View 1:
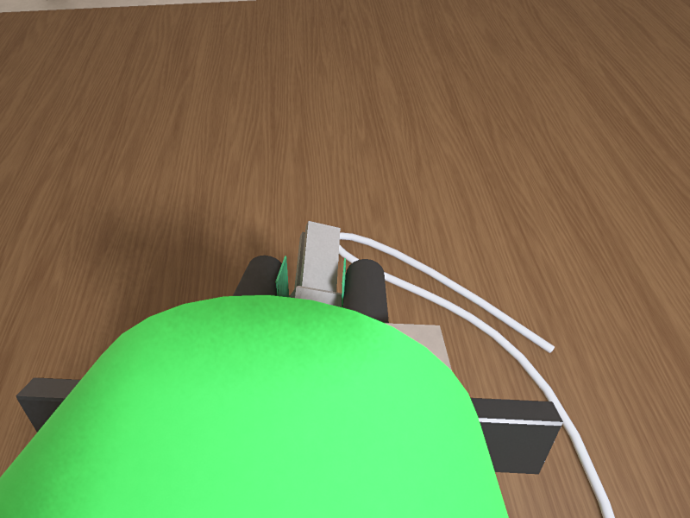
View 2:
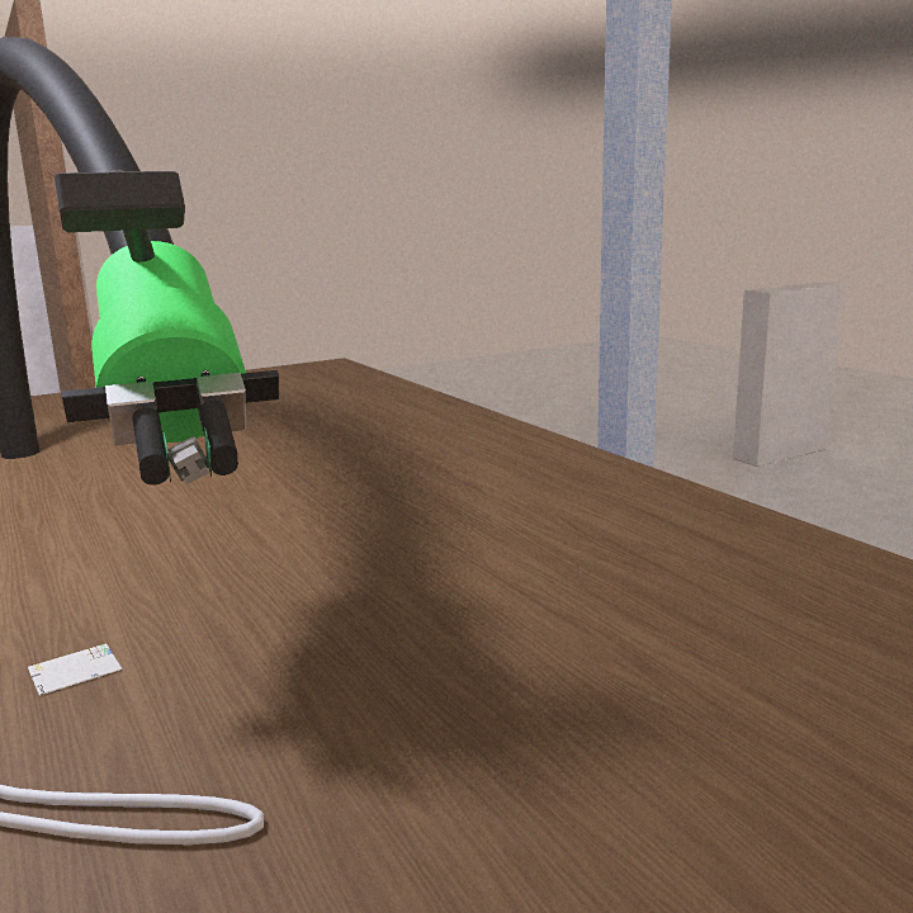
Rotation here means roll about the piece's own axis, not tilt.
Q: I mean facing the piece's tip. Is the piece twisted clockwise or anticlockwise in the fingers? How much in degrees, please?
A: Anticlockwise, 21°
